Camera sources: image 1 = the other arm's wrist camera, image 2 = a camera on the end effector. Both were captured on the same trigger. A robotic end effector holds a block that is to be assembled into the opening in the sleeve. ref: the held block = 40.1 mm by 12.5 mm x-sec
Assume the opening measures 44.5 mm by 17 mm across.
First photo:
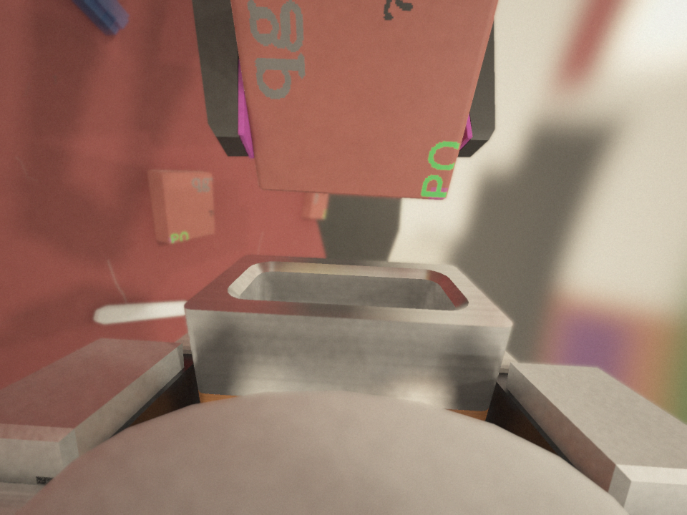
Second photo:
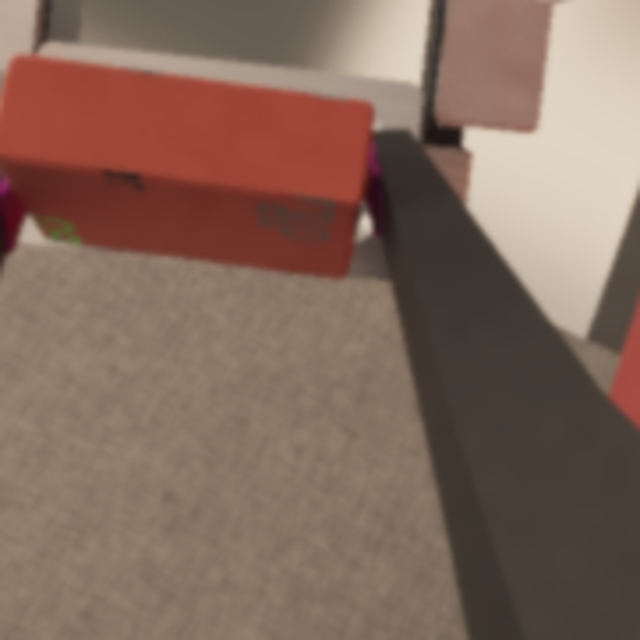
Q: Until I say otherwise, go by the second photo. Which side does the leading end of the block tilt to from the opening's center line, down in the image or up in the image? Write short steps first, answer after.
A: Leading end at (201,216)
30 mm back along its center line: (185,135)
If it were straight, that would be at (176,206)
The difference has a component of 71.6 px up in the image
At about 9.21 px/mm, that's 71.6 / 9.21 = 7.8 mm
Its rear end leans asin(7.8 / 30) = 15° that way, so its leading end points down in the image
So: Down
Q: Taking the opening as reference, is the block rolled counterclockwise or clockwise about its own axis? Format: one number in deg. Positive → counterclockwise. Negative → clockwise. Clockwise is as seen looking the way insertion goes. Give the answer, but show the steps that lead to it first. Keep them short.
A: Across its leading end, its midline runs from (54,196) to (348,235)
Matched to the opening, that would run from (53,200) to (349,231)
So it's rolled about 2° clockwise
So: -2
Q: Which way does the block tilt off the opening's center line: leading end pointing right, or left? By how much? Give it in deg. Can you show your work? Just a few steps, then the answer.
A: Leading end at (201,216)
30 mm back along its center line: (185,135)
If it were straight, that would be at (176,206)
The difference has a component of 7.3 px right
At about 9.32 px/mm, that's 7.3 / 9.32 = 0.8 mm
Its rear end leans asin(0.8 / 30) = 2° that way, so its leading end points left
So: 2 degrees left
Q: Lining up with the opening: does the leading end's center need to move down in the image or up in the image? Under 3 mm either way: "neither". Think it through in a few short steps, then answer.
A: Leading end at (201,216), opening at (220,161)
Gap along the axis ≈ 20.0 mm
Pushed straight in, it lands at (214,220)
Its miss has a component of 59.1 px down in the image
Scale that way ≈ 6.72 px/mm
Offset = 59.1 / 6.72 = 8.8 mm
So: Up
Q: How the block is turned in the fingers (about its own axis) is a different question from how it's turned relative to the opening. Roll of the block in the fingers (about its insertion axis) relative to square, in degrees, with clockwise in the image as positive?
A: 11°
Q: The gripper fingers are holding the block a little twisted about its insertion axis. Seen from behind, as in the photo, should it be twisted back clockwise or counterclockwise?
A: Counterclockwise
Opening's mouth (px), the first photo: (347,281)
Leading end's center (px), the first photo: (352,186)
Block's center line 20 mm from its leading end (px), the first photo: (357,81)
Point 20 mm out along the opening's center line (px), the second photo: (209,149)
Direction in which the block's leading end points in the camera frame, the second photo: [-0.06, 0.34, 0.94]
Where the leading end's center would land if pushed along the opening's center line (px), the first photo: (348,267)
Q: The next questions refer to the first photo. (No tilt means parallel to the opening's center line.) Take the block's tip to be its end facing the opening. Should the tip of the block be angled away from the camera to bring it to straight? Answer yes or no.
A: no
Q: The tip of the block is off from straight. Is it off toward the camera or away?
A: away
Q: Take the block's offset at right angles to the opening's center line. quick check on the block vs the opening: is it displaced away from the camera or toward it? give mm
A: away from the camera, 8.8 mm
